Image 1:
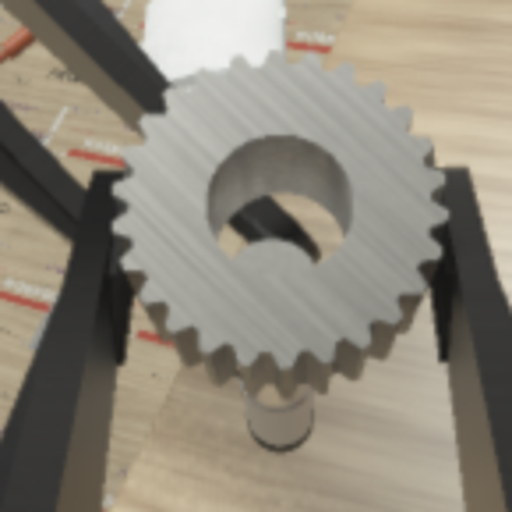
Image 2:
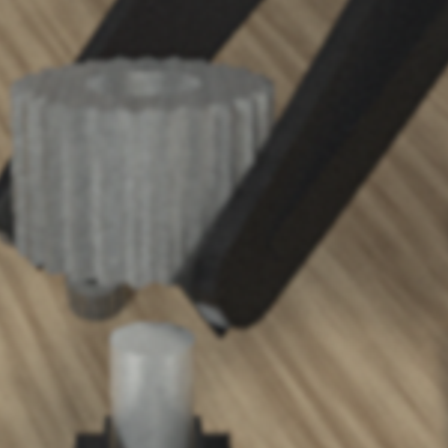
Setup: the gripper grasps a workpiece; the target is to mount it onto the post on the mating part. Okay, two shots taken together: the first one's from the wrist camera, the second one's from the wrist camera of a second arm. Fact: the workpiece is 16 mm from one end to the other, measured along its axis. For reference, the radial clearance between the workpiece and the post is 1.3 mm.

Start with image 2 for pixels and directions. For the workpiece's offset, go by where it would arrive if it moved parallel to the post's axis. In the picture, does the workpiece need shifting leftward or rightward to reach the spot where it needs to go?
It needs shifting rightward.
